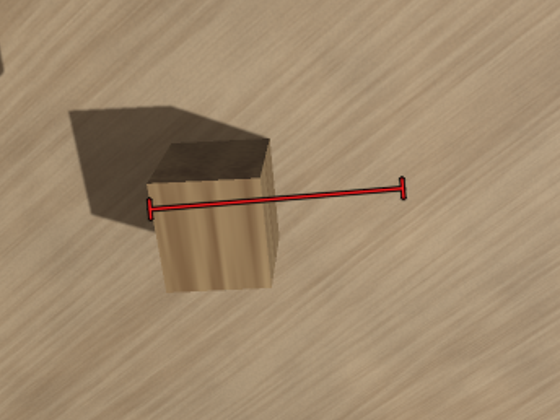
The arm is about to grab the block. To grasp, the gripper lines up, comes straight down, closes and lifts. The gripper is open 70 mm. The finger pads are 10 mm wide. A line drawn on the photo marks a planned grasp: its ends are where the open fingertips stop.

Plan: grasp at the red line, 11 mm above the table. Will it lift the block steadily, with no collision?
Yes.
